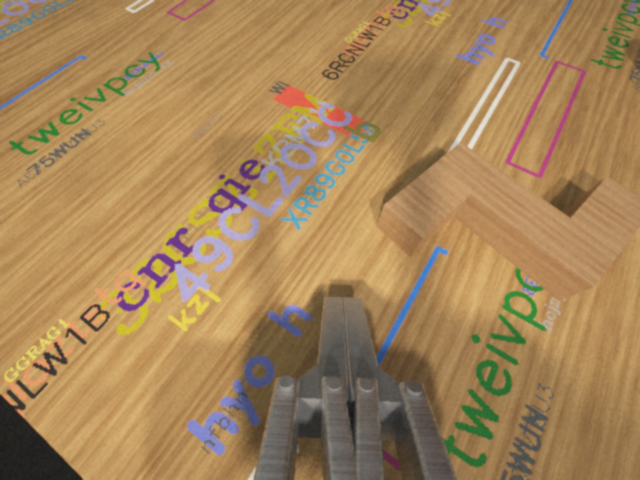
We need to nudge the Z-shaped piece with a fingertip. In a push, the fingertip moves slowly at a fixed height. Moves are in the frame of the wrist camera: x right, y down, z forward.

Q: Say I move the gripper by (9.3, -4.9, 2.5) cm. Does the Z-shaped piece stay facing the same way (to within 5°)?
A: Yes.

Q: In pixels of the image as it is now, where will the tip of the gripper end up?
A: (505, 216)

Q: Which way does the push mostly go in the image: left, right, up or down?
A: right

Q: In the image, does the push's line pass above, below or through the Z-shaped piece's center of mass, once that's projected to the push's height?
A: Through it
